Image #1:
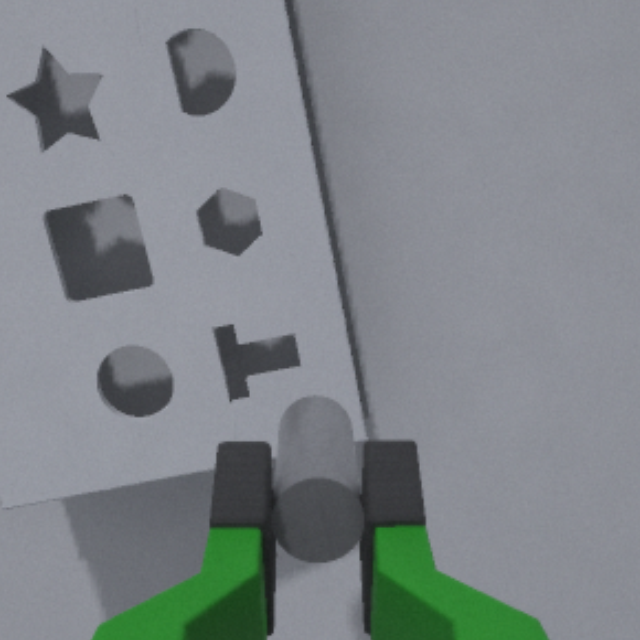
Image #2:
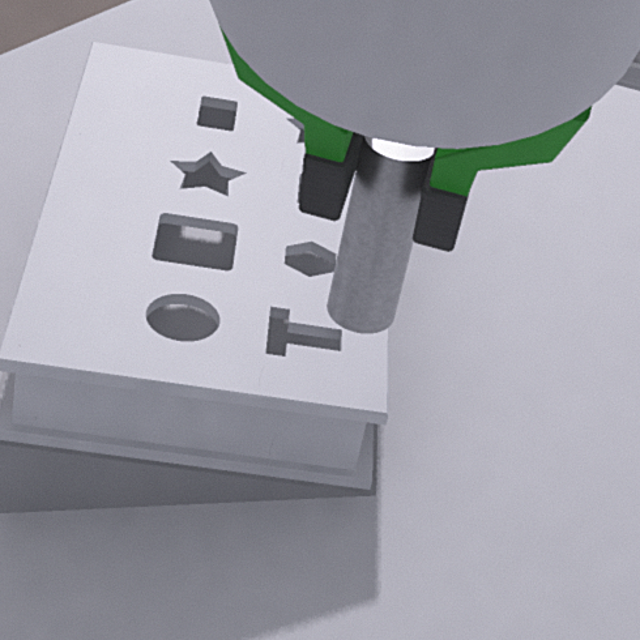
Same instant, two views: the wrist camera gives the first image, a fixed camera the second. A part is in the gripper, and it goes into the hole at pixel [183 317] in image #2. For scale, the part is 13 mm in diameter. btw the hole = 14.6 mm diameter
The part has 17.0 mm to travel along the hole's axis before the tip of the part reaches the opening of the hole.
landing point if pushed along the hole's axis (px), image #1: [315, 406]
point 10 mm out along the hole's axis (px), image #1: [125, 396]
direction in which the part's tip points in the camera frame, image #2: [-0.20, 0.77, 0.60]

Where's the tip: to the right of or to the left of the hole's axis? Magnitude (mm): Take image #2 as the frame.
right, 33.2 mm

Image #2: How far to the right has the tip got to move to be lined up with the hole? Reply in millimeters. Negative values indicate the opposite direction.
-33.2
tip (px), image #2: [360, 310]
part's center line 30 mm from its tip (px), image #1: [317, 494]

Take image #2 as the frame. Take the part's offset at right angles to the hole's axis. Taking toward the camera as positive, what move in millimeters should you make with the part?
-9.3 mm

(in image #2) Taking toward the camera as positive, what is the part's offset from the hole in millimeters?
9.3 mm
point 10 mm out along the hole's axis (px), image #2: [188, 277]
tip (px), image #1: [315, 431]
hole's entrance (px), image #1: [135, 383]

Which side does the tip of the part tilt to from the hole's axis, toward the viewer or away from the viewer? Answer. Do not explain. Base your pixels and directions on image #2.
away

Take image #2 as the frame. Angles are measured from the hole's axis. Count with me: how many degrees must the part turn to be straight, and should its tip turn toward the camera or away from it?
2 degrees, toward the camera.
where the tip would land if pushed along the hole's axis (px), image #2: [345, 377]

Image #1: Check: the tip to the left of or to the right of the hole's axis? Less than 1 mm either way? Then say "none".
right
